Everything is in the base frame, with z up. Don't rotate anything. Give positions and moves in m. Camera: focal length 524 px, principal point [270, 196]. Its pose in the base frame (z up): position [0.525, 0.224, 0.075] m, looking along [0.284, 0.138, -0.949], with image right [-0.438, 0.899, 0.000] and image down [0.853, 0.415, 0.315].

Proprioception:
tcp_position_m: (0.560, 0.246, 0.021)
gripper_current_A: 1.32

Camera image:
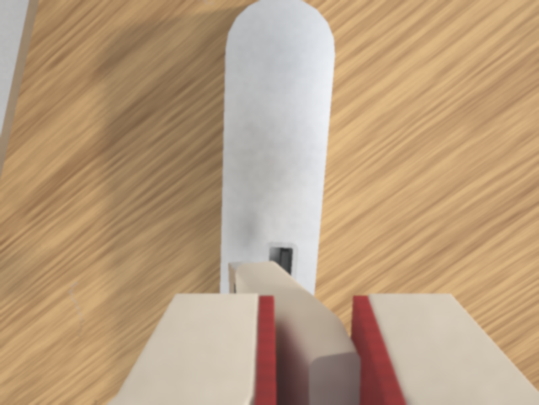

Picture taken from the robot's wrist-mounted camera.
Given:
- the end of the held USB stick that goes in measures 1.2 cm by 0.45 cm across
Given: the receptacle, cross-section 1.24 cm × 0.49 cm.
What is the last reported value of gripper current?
1.32 A
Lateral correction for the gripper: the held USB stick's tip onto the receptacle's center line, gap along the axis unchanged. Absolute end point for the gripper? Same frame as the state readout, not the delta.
(0.559, 0.254, 0.021)
